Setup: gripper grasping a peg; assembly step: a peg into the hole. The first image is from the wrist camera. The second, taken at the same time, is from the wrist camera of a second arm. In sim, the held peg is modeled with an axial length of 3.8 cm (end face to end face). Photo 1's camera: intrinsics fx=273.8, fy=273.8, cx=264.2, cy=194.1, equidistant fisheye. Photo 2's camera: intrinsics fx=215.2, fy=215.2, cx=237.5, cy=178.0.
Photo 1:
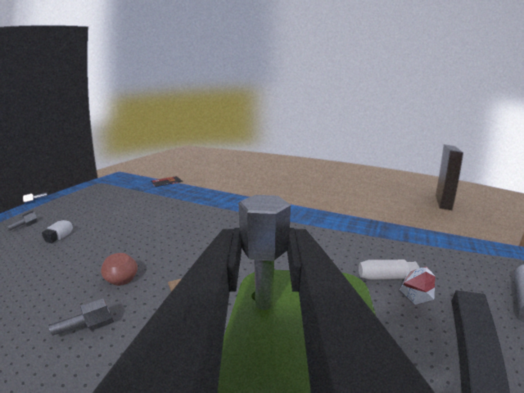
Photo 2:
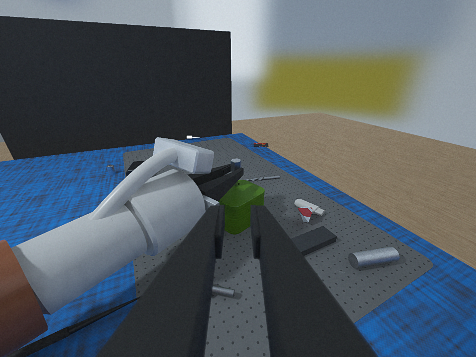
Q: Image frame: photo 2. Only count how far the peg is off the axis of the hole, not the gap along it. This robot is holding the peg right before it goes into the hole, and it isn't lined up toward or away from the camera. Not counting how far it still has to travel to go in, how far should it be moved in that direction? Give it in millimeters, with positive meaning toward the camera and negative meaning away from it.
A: -5.2 mm
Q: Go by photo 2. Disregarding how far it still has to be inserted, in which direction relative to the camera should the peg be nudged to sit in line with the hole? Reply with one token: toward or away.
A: away
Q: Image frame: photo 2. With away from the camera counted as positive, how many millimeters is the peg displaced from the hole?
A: -5.2 mm
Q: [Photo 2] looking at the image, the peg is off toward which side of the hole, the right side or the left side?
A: the left side
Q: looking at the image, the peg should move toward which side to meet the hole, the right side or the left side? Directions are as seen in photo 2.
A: the right side
